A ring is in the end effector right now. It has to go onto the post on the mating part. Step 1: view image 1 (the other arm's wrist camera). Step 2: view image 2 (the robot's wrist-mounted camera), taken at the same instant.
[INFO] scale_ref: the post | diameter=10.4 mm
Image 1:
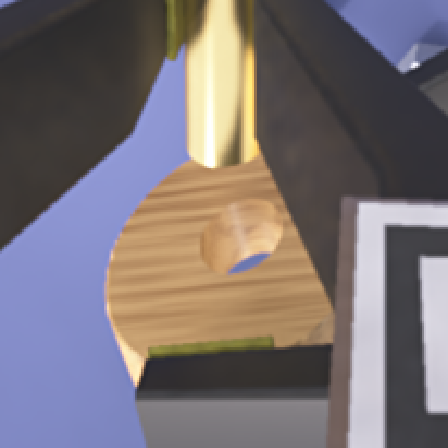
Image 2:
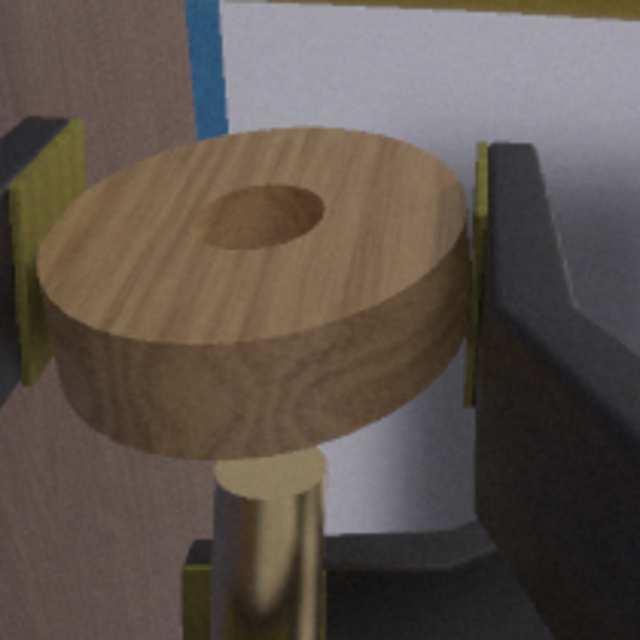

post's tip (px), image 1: x=226, y=138
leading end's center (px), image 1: x=241, y=234
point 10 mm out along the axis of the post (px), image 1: x=227, y=201
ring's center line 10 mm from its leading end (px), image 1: x=256, y=286
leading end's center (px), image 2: x=272, y=318
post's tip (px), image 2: x=271, y=466
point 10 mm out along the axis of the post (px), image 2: x=275, y=365
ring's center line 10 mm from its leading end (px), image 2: x=260, y=220
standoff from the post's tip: 15.4 mm
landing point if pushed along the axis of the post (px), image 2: x=266, y=477
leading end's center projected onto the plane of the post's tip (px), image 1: x=241, y=137
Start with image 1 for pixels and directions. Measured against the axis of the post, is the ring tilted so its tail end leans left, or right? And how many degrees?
12 degrees right
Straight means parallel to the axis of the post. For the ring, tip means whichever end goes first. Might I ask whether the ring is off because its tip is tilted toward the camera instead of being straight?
Yes
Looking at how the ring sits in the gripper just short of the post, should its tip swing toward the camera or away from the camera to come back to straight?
Its tip should swing 3° away from the camera.
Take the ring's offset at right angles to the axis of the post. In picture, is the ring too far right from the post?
Yes
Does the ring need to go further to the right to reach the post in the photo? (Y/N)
N
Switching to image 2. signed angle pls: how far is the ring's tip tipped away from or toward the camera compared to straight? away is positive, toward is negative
+10°
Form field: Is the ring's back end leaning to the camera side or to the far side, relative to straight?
The back end leans 10° to the camera side.
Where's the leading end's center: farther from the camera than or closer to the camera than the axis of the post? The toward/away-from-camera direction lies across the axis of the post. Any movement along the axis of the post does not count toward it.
closer
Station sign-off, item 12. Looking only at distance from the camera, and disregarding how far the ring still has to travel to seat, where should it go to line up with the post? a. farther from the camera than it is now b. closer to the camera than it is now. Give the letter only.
a
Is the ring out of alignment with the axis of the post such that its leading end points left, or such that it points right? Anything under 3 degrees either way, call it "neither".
right
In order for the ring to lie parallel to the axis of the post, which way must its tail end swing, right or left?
right
